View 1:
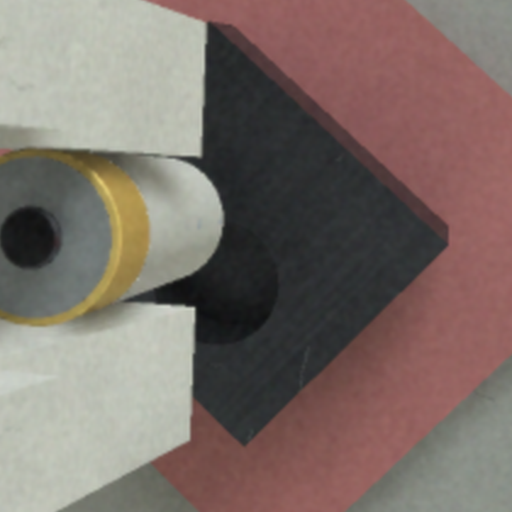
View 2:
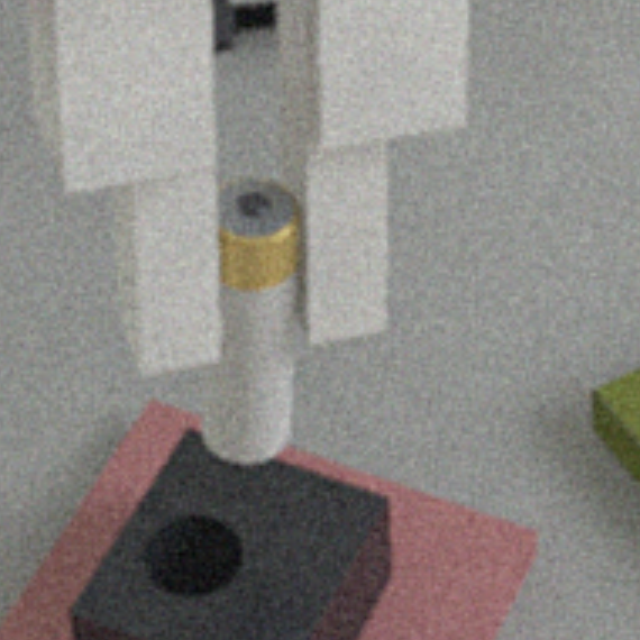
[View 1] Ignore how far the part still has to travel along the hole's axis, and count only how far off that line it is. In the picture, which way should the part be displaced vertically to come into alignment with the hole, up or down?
Down
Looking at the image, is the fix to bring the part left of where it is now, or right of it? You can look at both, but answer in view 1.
The fix is to bring it right.
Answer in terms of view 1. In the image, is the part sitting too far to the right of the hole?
No
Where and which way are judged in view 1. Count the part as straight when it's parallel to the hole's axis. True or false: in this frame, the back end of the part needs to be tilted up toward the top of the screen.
False
